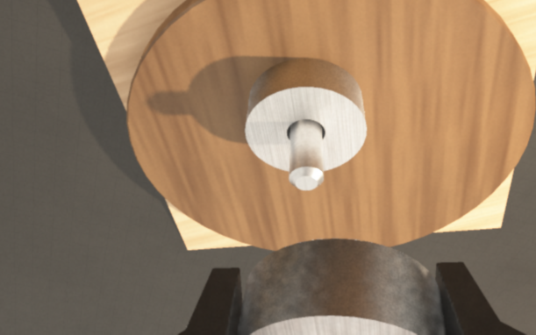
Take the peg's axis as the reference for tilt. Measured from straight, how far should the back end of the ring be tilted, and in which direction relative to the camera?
3°, away from the camera
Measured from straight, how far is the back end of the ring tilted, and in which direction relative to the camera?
3°, toward the camera
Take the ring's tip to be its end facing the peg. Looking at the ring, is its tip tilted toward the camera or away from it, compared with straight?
away
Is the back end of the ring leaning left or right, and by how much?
Left, 5°
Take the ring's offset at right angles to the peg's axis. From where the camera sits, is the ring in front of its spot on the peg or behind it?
in front
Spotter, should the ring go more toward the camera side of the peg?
No
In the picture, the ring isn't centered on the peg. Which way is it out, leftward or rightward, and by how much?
Rightward, 7.7 mm
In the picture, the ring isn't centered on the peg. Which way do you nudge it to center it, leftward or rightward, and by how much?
Leftward, 7.7 mm
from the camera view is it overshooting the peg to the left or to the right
to the right
